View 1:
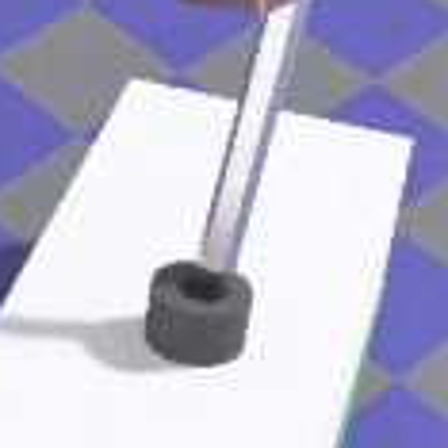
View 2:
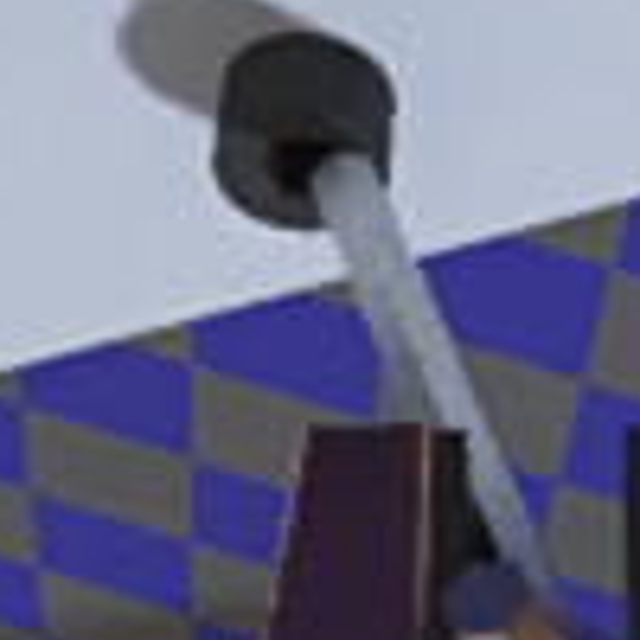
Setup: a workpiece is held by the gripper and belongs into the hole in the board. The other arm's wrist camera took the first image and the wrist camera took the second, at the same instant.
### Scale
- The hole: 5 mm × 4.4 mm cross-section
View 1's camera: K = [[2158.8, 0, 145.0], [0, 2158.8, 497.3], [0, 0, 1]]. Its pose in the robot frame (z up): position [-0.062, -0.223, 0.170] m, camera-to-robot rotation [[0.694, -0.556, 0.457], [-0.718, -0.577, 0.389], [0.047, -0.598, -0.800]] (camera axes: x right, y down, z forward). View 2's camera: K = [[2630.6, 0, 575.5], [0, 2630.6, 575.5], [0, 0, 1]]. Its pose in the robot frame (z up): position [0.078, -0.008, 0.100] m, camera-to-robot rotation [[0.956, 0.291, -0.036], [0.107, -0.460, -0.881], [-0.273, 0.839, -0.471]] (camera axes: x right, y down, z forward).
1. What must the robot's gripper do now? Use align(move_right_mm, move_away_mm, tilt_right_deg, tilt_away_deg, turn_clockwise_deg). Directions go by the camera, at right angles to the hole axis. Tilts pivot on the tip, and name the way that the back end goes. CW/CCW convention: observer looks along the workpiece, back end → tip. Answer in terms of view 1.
align(-0.9, -2.3, -6, -19, -3)
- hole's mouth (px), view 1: [202, 287]
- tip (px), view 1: [214, 269]
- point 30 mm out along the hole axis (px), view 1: [246, 3]
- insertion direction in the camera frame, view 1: [-0.12, 0.79, 0.60]
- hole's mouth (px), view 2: [301, 170]
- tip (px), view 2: [342, 175]
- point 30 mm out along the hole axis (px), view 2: [257, 596]
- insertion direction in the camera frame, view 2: [0.01, -0.81, 0.58]
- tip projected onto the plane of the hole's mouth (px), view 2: [343, 166]
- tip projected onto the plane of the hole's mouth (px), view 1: [213, 276]
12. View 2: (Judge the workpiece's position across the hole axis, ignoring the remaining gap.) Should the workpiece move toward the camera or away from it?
away
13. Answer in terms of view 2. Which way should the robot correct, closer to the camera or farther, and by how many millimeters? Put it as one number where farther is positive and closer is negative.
+0.7 mm
